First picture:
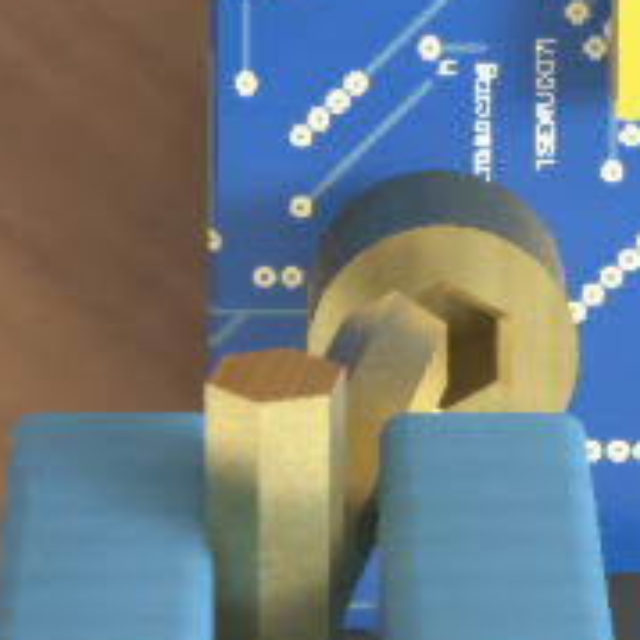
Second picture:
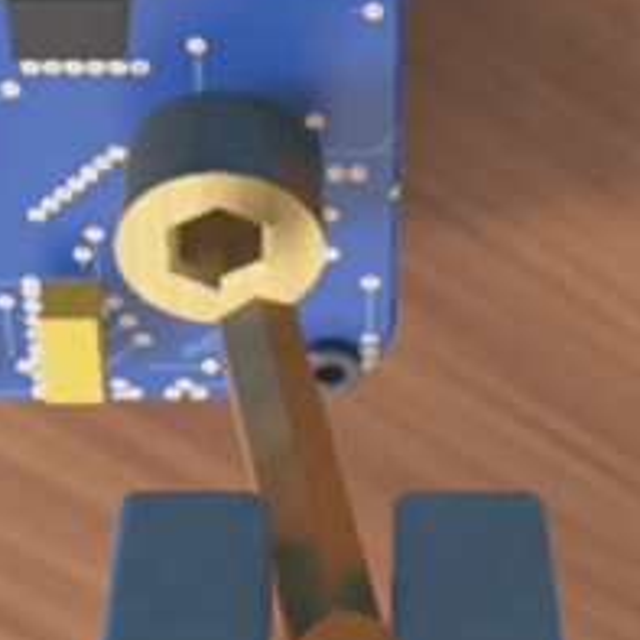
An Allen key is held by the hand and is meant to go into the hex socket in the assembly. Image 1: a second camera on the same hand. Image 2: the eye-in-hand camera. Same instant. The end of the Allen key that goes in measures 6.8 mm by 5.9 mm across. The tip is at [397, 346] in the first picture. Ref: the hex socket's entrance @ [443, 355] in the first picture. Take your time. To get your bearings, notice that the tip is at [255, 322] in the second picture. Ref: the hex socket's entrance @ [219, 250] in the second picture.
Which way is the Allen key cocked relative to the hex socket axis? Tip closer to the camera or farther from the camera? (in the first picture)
Farther
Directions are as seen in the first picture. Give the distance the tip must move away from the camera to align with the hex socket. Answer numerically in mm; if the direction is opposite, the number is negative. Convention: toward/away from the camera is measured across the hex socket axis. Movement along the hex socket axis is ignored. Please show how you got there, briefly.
The first picture: tip at [397, 346], hex socket at [443, 355]
The second picture: tip at [255, 322], hex socket at [219, 250]
Let g be the gap along the axis, d the offset away from the first picture's camera, and s the offset to the right in the first picture
s ≈ -2.6 mm
In the first picture it looks -0.8 mm out along the axis: 0.4 g + 0.92 d + 0.02 s = -0.8
In the second picture it looks 5.2 mm out along the axis: 0.72 g - 0.68 d + 0.11 s = 5.2
Solving: g = 4.9 mm, d = -2.9 mm
So: 2.9
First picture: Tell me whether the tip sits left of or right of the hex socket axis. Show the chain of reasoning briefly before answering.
Tip at [397, 346], hex socket at [443, 355]
Gap along the axis ≈ 4.8 mm
Pushed straight in, it lands at [394, 312]
Its miss has a component of 44.0 px left
Scale that way ≈ 17.05 px/mm
Offset = 44.0 / 17.05 = 2.6 mm
So: Left
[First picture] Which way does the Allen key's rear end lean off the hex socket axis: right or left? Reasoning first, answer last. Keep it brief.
Tip at [397, 346]
30 mm back along its center line: [278, 586]
If it were straight, that would be at [417, 608]
The difference has a component of 137.3 px left
At about 21.05 px/mm, that's 137.3 / 21.05 = 6.5 mm
Its rear end leans asin(6.5 / 30) = 13° that way, so its tip points right
So: Left
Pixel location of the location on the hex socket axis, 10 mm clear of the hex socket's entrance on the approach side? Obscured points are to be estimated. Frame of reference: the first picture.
[451, 430]
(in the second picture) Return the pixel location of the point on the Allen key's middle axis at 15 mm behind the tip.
[297, 486]
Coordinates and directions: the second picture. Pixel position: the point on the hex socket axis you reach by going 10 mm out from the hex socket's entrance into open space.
[214, 351]
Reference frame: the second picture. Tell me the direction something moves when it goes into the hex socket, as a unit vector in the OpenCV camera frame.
[0.00, -0.55, 0.84]
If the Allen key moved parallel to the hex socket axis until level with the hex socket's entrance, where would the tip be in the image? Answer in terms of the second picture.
[257, 274]
